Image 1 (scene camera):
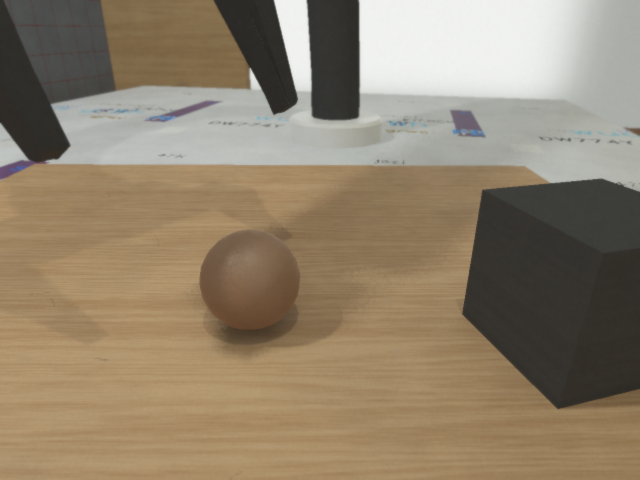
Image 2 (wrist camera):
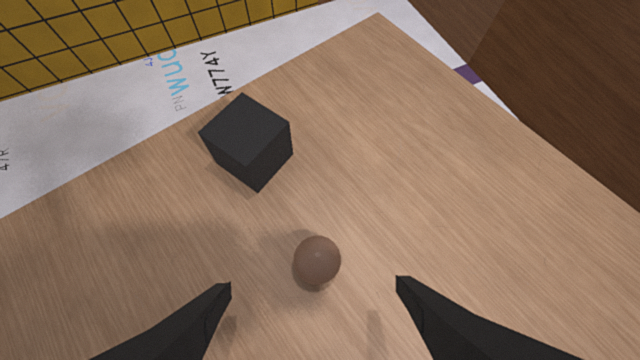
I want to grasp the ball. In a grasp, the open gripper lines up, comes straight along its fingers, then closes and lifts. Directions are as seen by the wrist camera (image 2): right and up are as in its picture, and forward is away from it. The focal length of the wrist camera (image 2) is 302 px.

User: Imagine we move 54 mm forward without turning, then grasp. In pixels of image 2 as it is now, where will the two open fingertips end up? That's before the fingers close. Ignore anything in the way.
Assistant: (254, 262) and (377, 258)

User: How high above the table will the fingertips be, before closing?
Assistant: 18 mm

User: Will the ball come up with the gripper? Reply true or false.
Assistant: true

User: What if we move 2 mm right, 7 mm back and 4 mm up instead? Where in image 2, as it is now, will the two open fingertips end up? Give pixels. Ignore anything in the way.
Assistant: (231, 287) and (402, 280)

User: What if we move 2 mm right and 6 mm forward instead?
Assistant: (237, 286) and (395, 279)

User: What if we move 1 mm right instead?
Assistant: (233, 290) and (397, 283)

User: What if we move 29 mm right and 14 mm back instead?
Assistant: (282, 300) and (460, 292)
